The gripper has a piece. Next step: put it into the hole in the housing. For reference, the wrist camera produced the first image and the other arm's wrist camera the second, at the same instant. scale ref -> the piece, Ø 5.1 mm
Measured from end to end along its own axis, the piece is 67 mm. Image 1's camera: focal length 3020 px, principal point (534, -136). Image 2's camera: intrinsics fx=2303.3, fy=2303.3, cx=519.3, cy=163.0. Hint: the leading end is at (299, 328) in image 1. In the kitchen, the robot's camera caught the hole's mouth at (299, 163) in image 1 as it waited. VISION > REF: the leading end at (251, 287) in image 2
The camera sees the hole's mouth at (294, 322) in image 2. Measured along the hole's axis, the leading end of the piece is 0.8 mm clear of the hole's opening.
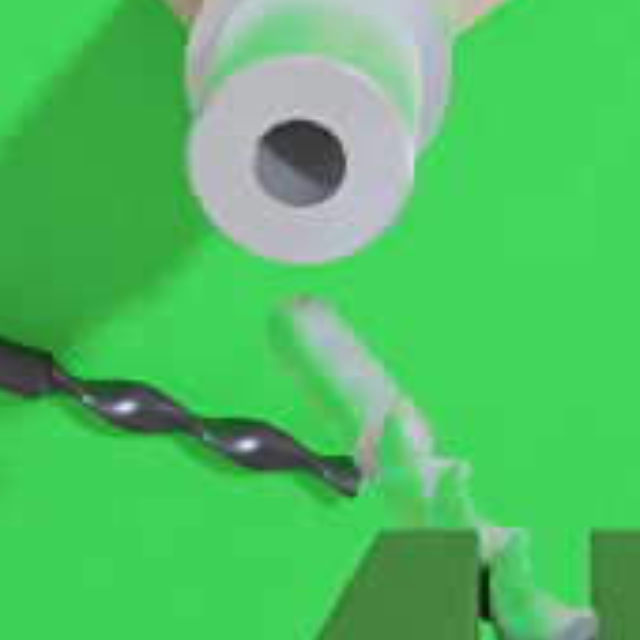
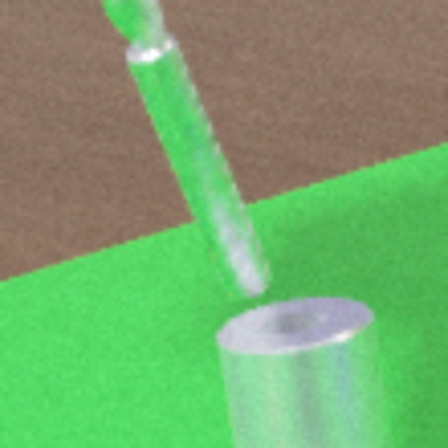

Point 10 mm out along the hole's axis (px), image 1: (288, 220)
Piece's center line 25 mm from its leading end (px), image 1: (380, 427)
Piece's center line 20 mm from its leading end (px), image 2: (184, 128)
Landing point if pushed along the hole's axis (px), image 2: (252, 295)
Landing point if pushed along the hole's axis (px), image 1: (300, 323)
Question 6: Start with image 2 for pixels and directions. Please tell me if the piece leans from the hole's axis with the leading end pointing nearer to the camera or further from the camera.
Further
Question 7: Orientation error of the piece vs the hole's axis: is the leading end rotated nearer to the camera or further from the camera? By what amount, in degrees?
15° further
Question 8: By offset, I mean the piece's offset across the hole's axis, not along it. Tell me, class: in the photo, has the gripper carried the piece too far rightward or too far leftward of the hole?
It has carried it too far leftward.
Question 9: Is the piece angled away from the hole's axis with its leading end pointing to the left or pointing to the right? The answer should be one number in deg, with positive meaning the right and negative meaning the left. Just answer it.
+12
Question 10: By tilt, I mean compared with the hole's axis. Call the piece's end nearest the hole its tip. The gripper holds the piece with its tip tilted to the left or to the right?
The tip is tilted to the right.
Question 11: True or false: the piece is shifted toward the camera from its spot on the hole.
False
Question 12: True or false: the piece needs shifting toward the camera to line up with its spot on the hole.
True
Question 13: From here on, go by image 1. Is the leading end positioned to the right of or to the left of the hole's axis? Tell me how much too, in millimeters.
2.1 mm right
